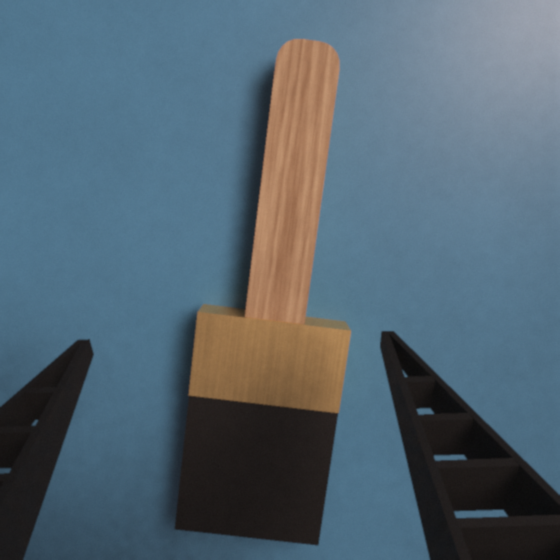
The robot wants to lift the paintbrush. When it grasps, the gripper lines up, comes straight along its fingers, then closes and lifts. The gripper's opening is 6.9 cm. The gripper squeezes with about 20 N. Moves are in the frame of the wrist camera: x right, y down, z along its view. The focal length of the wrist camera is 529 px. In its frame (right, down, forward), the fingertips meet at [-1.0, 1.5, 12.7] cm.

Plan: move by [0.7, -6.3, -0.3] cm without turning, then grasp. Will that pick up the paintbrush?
No
